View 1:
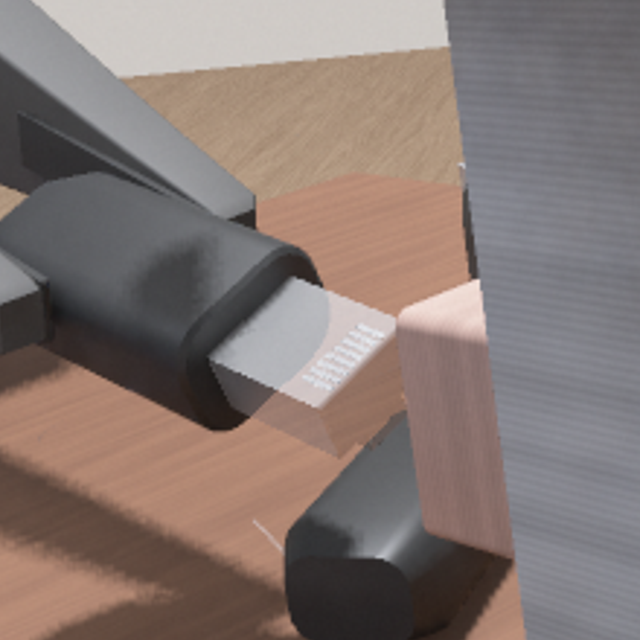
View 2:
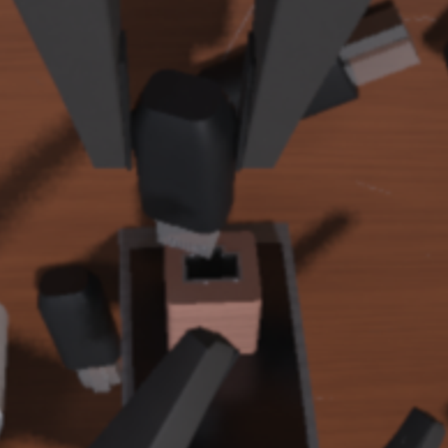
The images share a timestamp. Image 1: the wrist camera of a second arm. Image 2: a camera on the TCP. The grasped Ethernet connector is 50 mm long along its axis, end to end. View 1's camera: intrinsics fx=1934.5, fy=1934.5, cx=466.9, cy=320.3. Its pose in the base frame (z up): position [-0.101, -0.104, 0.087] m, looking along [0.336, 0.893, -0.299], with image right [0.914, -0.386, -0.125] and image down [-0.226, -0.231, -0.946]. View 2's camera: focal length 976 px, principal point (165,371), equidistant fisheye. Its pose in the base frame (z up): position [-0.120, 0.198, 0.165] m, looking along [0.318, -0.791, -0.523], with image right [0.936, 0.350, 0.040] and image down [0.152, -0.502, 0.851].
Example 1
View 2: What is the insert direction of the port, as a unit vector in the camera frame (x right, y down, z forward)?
[0.02, 0.52, 0.85]
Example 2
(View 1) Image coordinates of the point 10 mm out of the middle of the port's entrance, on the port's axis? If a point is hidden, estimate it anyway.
(418,371)
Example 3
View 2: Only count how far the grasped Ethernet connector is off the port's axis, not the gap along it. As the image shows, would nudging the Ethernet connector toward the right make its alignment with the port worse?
No
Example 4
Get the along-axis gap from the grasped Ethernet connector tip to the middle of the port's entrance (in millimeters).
10.4 mm
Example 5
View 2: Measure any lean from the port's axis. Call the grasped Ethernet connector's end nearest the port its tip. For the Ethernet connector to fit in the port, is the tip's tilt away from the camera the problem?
Yes
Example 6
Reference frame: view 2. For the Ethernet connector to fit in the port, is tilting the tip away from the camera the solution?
No
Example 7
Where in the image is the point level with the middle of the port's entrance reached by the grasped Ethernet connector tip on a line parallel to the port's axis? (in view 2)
(189,267)
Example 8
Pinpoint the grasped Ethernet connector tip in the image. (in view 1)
(373,390)
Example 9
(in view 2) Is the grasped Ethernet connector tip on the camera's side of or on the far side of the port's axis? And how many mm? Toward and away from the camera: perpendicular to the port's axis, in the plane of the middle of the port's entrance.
camera's side, 0.2 mm
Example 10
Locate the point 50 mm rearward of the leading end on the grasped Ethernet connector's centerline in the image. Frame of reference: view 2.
(181,96)
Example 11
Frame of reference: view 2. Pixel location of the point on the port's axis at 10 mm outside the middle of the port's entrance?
(212,238)
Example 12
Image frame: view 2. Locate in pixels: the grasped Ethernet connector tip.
(189,238)
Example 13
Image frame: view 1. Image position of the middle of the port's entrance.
(497,388)
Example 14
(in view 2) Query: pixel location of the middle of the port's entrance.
(212,267)
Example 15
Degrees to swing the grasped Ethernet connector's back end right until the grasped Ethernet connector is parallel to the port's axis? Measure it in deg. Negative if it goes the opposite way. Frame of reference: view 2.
1.2
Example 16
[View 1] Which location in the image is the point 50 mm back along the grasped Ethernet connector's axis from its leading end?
(36,243)
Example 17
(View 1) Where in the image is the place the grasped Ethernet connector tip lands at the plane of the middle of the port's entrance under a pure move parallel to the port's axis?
(455,410)
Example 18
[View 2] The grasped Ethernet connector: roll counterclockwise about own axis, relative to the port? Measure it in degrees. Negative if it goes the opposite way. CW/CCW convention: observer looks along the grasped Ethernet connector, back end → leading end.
-23.7
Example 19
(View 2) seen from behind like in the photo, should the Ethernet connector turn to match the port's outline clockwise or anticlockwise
anticlockwise
